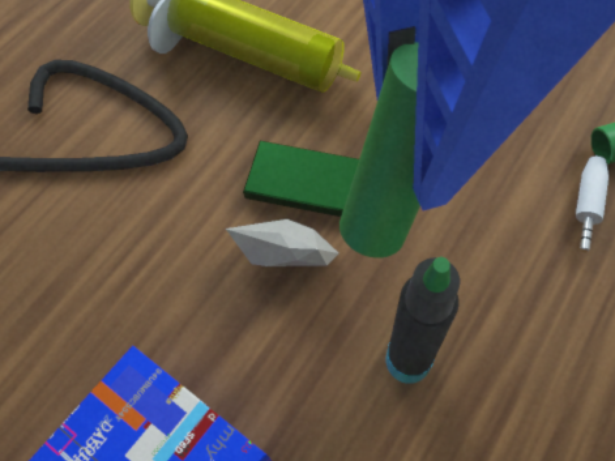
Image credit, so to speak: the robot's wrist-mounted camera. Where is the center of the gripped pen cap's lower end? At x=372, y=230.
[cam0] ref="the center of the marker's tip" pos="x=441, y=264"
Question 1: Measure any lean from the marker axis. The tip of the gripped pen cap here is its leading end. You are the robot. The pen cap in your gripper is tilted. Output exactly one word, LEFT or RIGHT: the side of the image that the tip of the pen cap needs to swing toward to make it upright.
RIGHT
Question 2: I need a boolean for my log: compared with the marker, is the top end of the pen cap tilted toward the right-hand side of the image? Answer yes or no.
yes
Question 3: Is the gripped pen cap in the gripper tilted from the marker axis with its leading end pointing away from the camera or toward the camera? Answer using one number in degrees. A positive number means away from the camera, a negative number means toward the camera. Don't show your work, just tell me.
-16
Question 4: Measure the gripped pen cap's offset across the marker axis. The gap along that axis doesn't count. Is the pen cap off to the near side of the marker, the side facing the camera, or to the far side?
far
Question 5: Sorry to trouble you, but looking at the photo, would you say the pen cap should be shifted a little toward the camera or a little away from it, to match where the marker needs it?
toward
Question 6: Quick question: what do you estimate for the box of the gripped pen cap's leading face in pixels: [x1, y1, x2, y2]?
[339, 204, 405, 258]
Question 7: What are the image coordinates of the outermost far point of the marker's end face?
x=442, y=257
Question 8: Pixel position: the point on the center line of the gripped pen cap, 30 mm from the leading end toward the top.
x=407, y=136
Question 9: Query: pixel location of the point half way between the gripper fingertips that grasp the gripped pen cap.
x=409, y=149
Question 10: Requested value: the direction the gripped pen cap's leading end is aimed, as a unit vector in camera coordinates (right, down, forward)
[-0.23, 0.66, 0.72]
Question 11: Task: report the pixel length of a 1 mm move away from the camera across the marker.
4.1
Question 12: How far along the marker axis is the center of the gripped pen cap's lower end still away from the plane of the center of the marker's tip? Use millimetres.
3.0 mm
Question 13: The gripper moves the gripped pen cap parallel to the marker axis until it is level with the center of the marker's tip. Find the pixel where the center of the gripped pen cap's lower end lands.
x=371, y=236
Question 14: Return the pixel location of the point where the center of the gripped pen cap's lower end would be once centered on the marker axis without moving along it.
x=443, y=259
